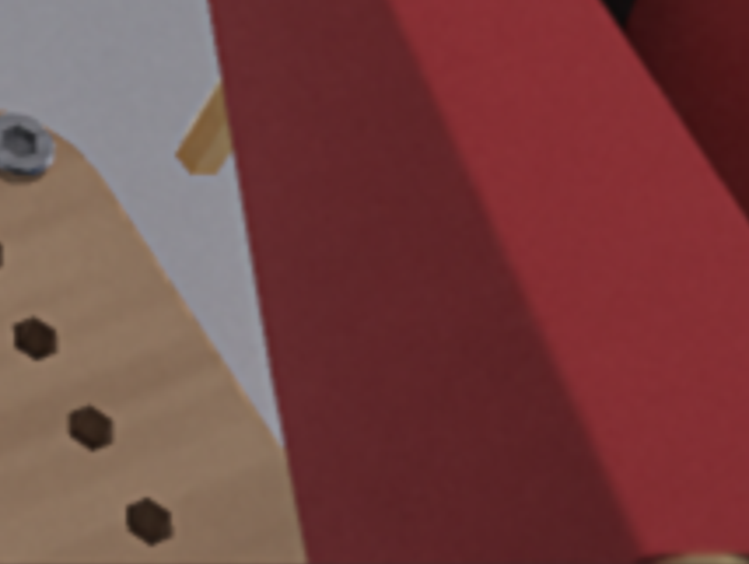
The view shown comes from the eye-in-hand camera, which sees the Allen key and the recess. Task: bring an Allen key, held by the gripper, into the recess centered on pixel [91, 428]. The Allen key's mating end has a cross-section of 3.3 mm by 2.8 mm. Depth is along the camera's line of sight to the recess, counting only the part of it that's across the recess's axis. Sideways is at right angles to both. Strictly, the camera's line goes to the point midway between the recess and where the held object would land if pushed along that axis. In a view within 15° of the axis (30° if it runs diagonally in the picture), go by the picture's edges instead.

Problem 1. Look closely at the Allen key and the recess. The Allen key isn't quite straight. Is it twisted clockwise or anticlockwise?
clockwise

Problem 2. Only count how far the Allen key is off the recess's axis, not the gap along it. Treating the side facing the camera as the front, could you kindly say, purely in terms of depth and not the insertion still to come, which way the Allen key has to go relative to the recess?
Toward the front

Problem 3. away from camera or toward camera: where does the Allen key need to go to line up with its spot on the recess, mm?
toward camera, 9.0 mm

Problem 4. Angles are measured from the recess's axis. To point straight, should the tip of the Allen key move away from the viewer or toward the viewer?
toward

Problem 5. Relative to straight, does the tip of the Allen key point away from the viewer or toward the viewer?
away

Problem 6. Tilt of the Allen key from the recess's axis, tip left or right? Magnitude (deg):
3 degrees left

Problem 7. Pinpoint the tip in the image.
[198, 156]

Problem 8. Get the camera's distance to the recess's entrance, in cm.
22.2 cm

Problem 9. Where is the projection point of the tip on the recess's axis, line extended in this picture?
[172, 273]

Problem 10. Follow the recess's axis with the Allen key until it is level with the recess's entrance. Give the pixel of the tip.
[117, 316]
